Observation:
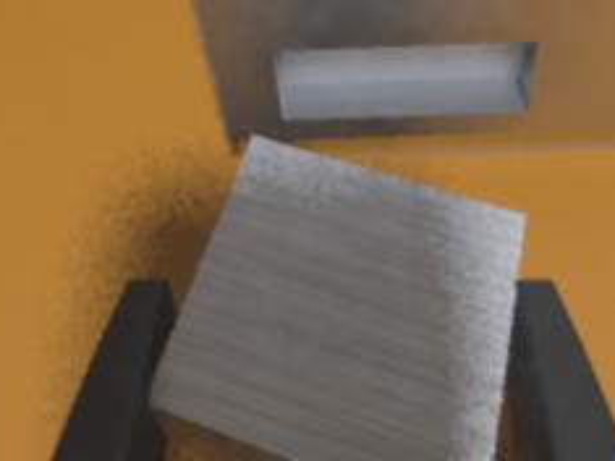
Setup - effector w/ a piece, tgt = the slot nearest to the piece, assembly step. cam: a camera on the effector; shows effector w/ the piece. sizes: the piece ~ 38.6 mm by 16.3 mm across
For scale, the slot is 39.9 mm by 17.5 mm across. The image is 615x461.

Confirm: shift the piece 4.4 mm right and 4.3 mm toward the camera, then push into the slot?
Not yet. Tilt the piece's tail end 17 deg right and 4 deg toward the camera, pivoting on its leading end. Turn it 3 deg counterclockwise, as seen from its tail end. Then make that move, and push it straight in.
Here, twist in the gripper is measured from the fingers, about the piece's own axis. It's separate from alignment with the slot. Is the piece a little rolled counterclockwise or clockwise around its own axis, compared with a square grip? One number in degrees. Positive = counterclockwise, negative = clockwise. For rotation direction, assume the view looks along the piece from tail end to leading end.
+1
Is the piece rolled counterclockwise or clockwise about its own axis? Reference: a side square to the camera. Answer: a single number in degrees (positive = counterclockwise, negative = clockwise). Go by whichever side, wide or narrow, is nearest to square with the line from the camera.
+5
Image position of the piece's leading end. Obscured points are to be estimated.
[382, 199]
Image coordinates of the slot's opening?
[404, 82]
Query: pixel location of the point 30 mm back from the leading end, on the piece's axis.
[317, 445]
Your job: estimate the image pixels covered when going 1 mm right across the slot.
6.4
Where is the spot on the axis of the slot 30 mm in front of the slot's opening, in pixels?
[419, 282]
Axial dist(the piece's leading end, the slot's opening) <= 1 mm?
No
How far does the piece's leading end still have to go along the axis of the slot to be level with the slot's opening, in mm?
16.5 mm
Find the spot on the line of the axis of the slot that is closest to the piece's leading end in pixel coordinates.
[412, 182]
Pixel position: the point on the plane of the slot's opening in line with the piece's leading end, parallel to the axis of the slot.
[378, 100]
